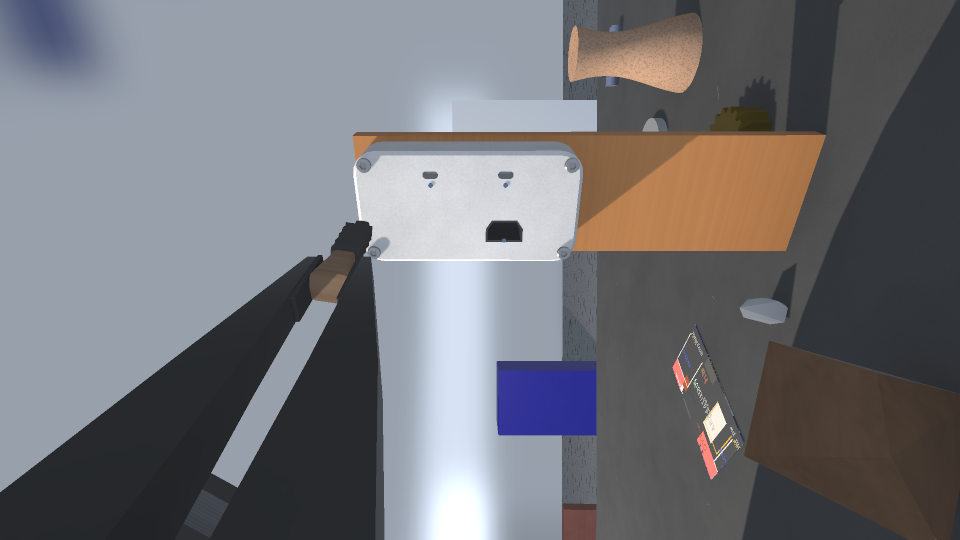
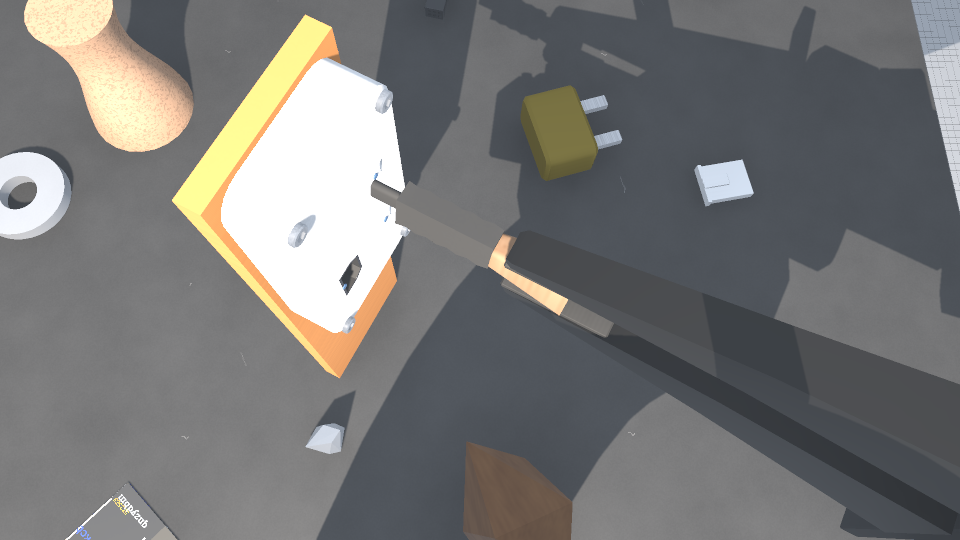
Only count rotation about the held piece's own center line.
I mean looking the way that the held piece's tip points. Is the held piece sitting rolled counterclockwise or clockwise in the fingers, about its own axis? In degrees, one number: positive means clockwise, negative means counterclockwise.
10.1
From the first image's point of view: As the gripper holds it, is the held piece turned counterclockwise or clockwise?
clockwise
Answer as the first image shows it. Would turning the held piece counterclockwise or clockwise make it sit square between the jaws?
counterclockwise
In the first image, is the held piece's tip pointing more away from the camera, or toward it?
away
